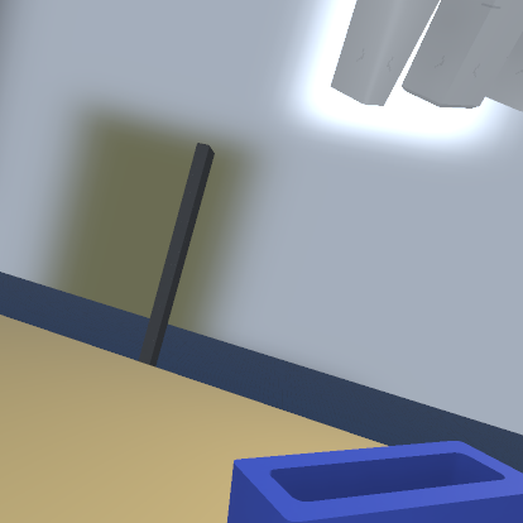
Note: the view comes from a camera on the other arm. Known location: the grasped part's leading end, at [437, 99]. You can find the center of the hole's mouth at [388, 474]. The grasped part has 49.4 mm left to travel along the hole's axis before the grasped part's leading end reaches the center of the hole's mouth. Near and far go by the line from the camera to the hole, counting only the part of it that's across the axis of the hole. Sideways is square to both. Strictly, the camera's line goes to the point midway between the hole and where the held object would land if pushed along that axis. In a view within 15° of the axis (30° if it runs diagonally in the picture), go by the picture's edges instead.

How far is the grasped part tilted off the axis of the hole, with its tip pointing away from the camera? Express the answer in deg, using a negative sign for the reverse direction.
+21.0
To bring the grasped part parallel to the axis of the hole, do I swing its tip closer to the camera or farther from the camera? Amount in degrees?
21.0° closer
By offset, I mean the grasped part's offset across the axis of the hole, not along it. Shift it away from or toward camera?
Toward
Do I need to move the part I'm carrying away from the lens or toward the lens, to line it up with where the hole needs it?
I need to move it toward the lens.
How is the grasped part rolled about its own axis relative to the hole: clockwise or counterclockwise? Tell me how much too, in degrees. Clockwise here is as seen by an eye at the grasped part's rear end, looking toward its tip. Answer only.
6.6° counterclockwise
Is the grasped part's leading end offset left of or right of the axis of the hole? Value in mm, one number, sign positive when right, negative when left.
-1.8
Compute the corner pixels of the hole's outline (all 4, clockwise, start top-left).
[264, 470], [461, 451], [510, 478], [298, 503]
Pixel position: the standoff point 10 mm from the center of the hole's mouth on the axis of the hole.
[400, 406]
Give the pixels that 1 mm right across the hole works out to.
8.5
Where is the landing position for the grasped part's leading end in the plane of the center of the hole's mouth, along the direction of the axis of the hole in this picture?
[376, 458]
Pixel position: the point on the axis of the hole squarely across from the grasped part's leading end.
[455, 92]
